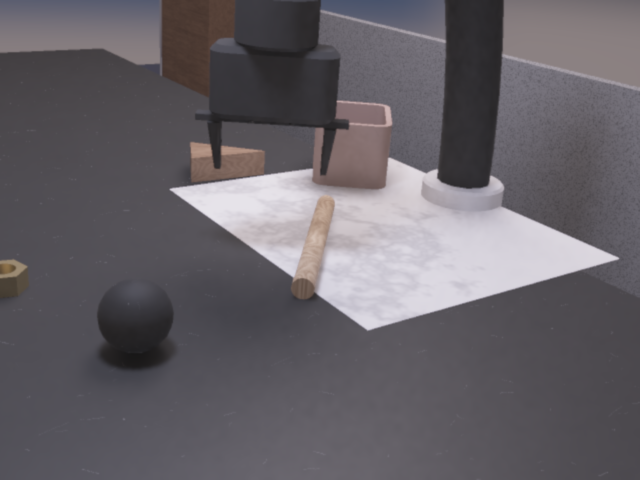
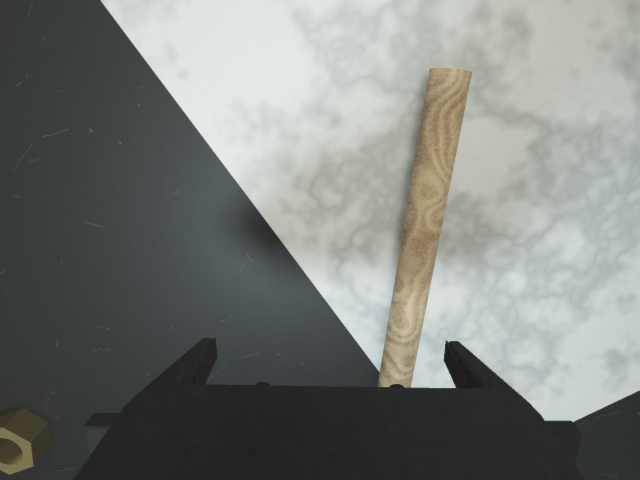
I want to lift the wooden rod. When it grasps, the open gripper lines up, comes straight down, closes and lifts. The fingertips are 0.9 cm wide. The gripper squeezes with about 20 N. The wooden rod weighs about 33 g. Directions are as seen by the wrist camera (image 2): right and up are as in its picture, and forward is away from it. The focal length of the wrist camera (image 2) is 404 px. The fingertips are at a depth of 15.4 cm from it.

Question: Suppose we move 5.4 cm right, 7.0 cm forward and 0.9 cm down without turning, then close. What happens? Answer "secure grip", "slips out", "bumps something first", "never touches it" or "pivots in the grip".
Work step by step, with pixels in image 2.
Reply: Open fingertips: (345, 330) and (503, 332)
Their height above the table: 0.9 cm
Way in: clear.
The fingers overlap it by 1.0 cm from their tips.
Width at the pads: 1.8 cm
Once gripped, the pads press on it head-on.
Weight: about 33 g
Center of mass: (413, 277), 3.3 cm horizontally from the middle of where it's gripped
The pads can hold that.
Answer: secure grip

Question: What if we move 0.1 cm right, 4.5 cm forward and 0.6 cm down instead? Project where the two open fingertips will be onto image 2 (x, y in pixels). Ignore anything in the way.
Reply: (241, 335) and (418, 337)

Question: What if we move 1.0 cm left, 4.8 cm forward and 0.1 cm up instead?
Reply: (222, 319) and (395, 321)

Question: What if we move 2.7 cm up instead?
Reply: (216, 276) and (444, 278)

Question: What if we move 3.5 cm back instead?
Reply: (186, 378) and (481, 383)

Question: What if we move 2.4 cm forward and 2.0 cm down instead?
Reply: (230, 378) and (427, 381)

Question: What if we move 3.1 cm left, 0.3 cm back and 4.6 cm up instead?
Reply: (132, 228) and (363, 229)

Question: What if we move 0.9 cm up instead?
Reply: (216, 324) and (444, 327)

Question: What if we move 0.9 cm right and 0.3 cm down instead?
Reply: (240, 355) and (469, 358)
